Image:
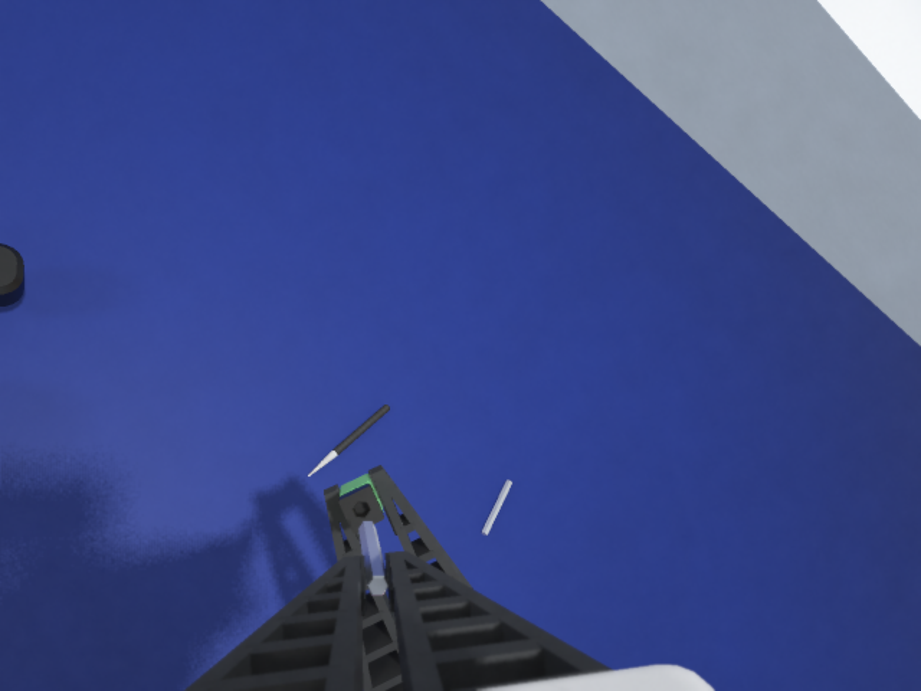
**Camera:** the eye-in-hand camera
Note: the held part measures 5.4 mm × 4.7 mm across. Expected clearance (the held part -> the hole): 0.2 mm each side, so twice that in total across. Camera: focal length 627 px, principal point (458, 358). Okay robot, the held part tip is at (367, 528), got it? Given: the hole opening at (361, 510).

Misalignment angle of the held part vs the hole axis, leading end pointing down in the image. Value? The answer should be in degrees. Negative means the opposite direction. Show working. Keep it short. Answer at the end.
Leading end at (367, 528)
30 mm back along its center line: (373, 561)
If it were straight, that would be at (369, 557)
The difference has a component of 4.6 px down in the image
At about 3.75 px/mm, that's 4.6 / 3.75 = 1.2 mm
Its back end leans asin(1.2 / 30) = 2° that way, so its leading end points up in the image
=> -2

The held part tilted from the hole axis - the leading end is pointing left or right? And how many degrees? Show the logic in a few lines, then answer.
Leading end at (367, 528)
30 mm back along its center line: (373, 561)
If it were straight, that would be at (369, 557)
The difference has a component of 4.3 px right
At about 3.78 px/mm, that's 4.3 / 3.78 = 1.1 mm
Its back end leans asin(1.1 / 30) = 2° that way, so its leading end points left
=> Left, 2°

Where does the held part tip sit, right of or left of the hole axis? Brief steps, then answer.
Leading end at (367, 528), hole at (361, 510)
Gap along the axis ≈ 24.1 mm
Pushed straight in, it lands at (366, 510)
Its miss has a component of 4.4 px right
Scale that way ≈ 2.87 px/mm
Offset = 4.4 / 2.87 = 1.5 mm
=> Right

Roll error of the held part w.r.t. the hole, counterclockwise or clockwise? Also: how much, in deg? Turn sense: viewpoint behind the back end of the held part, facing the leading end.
Counterclockwise, 2°

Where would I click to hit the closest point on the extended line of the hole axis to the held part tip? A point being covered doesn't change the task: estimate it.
(362, 527)
